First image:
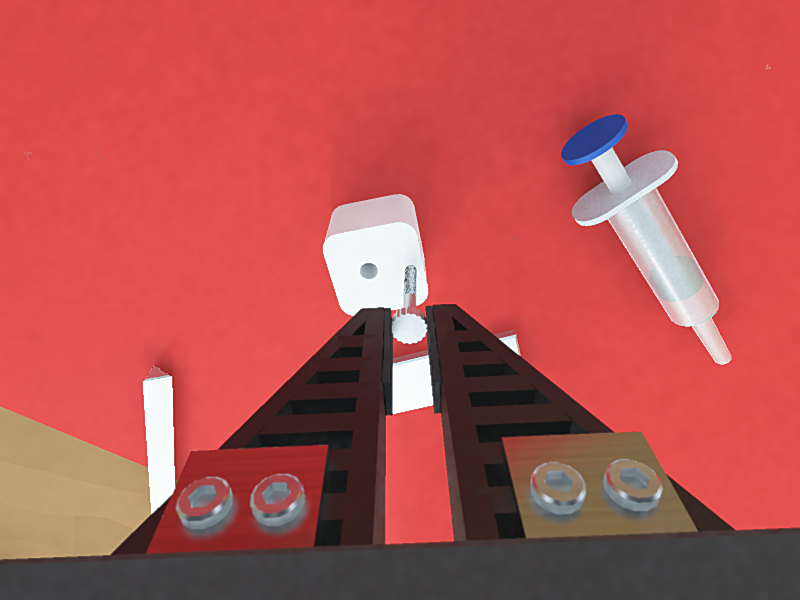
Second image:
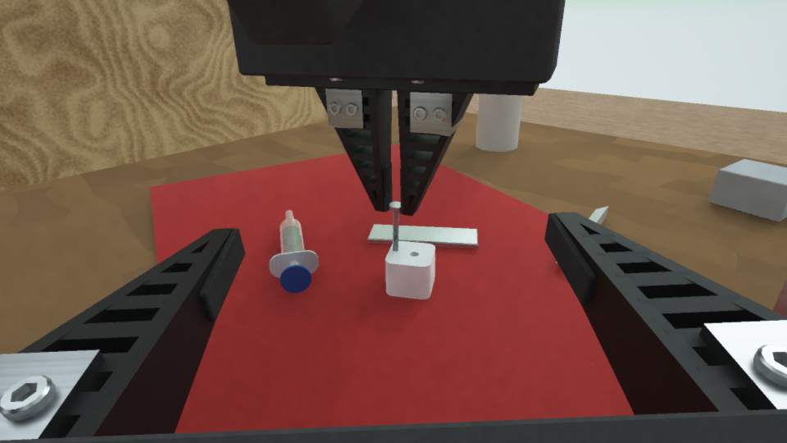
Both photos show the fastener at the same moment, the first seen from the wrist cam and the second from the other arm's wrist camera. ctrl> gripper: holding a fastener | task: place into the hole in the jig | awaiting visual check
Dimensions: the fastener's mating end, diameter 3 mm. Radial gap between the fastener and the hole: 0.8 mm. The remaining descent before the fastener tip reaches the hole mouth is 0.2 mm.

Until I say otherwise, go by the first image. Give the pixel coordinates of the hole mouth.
(368, 271)
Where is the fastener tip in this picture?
(410, 270)
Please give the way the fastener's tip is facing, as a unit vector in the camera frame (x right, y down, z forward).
[0.03, -0.51, 0.86]
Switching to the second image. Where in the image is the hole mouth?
(414, 254)
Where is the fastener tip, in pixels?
(395, 250)
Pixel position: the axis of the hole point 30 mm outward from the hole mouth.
(414, 198)
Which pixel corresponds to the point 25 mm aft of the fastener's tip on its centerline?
(396, 205)
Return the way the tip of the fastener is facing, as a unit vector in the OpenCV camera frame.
[-0.01, 0.89, 0.45]
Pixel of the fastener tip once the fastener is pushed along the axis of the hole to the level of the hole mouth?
(395, 250)
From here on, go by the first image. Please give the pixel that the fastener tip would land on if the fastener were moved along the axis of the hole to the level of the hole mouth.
(410, 269)
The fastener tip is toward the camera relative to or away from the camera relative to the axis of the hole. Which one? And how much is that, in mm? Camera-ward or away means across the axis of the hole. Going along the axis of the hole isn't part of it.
toward, 0.5 mm
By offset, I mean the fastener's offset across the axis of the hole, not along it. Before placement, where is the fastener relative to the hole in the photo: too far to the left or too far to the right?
It's too far to the right.
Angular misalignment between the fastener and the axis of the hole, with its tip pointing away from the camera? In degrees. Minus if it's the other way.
1
